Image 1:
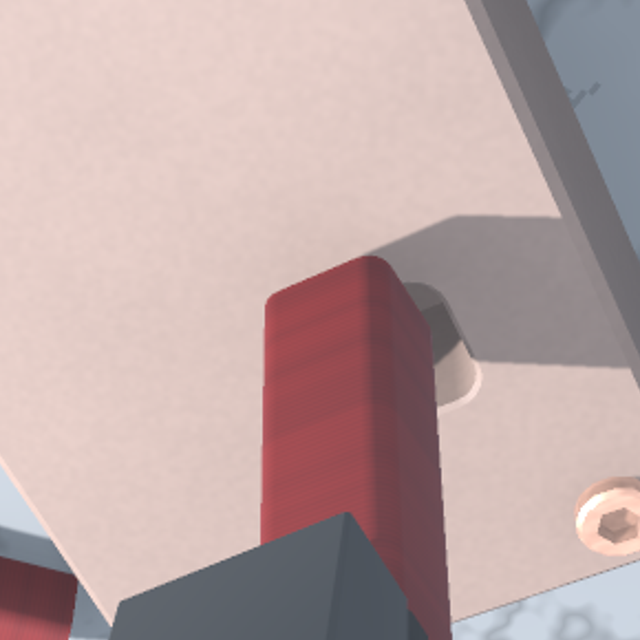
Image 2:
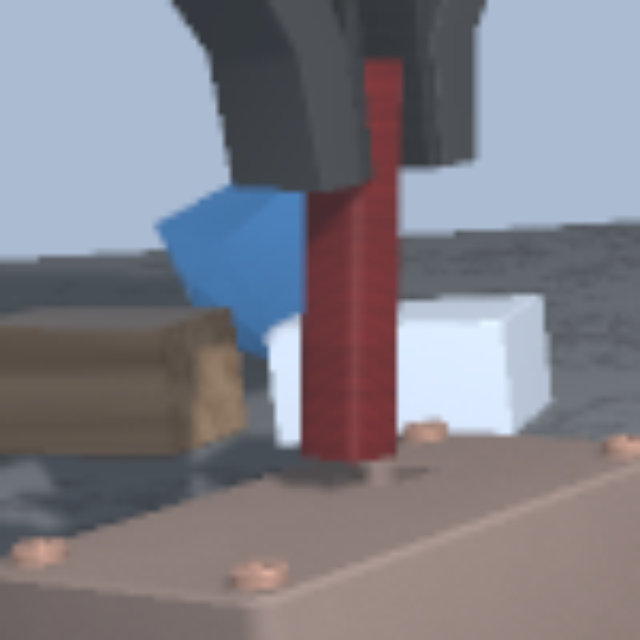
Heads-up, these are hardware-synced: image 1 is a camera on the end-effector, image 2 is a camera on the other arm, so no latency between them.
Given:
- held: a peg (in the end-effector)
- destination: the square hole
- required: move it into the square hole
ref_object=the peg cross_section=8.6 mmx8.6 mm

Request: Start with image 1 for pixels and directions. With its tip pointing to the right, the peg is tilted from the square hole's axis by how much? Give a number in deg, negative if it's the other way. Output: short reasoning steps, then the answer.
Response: Tip at (348, 321)
10 mm back along its center line: (351, 429)
If it were straight, that would be at (350, 412)
The difference has a component of 0.3 px to the right
At about 16.85 px/mm, that's 0.3 / 16.85 = 0.0 mm
Its back end leans asin(0.0 / 10) = 0° that way
So: 0

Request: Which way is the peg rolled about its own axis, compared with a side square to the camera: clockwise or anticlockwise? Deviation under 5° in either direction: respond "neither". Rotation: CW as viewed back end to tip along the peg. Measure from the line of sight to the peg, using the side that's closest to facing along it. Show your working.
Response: Across its tip, its midline runs from (288, 346) to (410, 296)
Square to the camera, that would run from (279, 324) to (417, 319)
So it's rolled about 26° anticlockwise
So: anticlockwise

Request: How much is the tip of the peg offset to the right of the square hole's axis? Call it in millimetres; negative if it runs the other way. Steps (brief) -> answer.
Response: Tip at (348, 321), square hole at (388, 362)
Gap along the axis ≈ 3.6 mm
Pushed straight in, it lands at (347, 291)
Its miss has a component of 38.4 px to the left
Scale that way ≈ 15.42 px/mm
Offset = 38.4 / 15.42 = 2.5 mm
So: -2.5

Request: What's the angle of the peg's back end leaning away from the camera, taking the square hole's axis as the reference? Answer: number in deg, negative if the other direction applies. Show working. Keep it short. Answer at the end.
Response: Tip at (348, 321)
10 mm back along its center line: (351, 429)
If it were straight, that would be at (350, 412)
The difference has a component of 18.1 px further from the camera
At about 13.75 px/mm, that's 18.1 / 13.75 = 1.3 mm
Its back end leans asin(1.3 / 10) = 7° that way, so its tip points nearer to the camera
So: 7

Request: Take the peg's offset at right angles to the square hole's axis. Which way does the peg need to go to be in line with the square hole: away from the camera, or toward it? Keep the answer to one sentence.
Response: It needs to go away from the camera.

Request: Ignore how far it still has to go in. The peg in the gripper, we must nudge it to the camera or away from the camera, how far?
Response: Away from the camera, 5.6 mm.

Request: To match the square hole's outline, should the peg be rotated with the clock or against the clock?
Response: with

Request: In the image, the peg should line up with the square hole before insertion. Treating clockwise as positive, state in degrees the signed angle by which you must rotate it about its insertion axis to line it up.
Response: +3°
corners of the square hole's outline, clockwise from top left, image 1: (289, 332), (428, 276), (486, 392), (350, 443)
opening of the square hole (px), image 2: (386, 473)
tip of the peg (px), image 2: (348, 455)
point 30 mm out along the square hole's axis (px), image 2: (358, 226)
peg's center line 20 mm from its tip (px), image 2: (350, 286)
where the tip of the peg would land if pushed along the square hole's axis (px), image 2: (352, 485)

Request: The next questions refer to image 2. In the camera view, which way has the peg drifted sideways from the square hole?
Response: To the left

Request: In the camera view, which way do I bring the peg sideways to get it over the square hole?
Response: To the right
